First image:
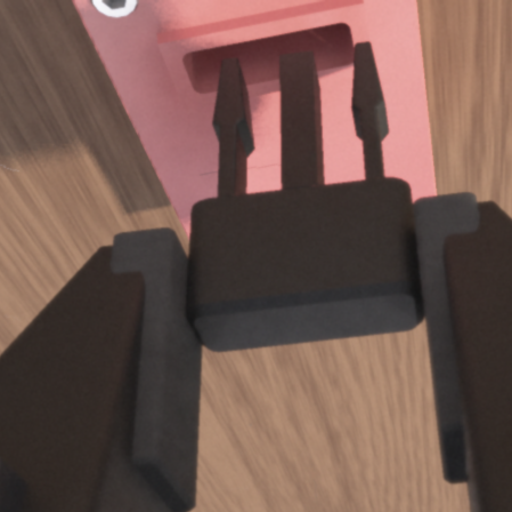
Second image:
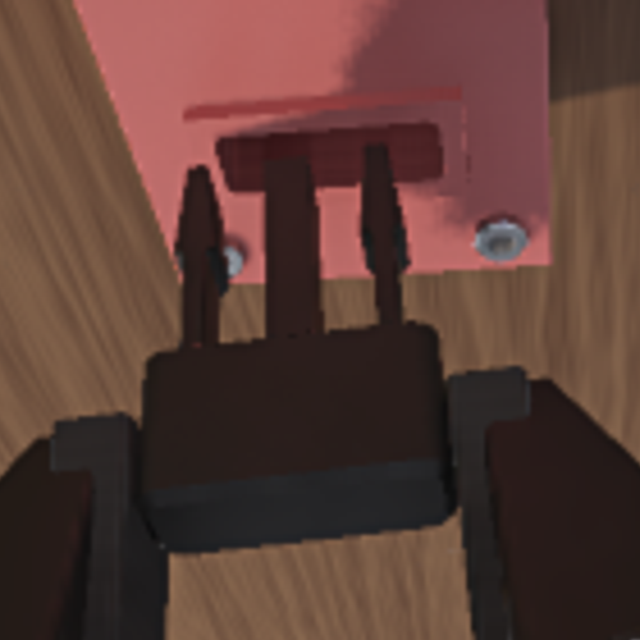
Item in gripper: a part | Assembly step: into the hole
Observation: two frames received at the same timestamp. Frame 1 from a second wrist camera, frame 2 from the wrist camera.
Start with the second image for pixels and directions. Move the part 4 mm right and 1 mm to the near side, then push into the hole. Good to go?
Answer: No. Tilt the part's back end 5° left, pivoting on its tip. Then make that move, and push it straight in.
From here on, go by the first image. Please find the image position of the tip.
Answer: [300, 69]
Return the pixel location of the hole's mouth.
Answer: [270, 58]
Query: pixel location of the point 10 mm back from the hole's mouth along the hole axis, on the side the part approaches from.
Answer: [277, 111]
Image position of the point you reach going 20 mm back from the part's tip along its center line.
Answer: [303, 184]
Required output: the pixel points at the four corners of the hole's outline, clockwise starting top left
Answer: [179, 54], [349, 20], [357, 63], [195, 95]
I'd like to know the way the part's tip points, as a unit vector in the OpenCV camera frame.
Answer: [-0.08, -0.84, 0.53]
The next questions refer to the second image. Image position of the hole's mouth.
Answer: [330, 159]
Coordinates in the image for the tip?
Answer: [291, 181]
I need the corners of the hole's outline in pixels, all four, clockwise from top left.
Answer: [210, 138], [439, 120], [446, 179], [228, 195]
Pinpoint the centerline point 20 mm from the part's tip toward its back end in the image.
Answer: [295, 333]
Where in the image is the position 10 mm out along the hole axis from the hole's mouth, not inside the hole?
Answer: [324, 230]
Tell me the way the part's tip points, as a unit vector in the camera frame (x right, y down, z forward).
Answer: [-0.08, -0.84, 0.53]
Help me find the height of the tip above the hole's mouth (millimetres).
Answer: 3
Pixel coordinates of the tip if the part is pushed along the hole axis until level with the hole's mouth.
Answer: [293, 160]
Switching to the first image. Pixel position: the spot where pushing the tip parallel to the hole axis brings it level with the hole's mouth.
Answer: [298, 54]
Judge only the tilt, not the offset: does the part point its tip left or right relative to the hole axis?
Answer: right
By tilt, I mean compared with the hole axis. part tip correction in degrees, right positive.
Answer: -5
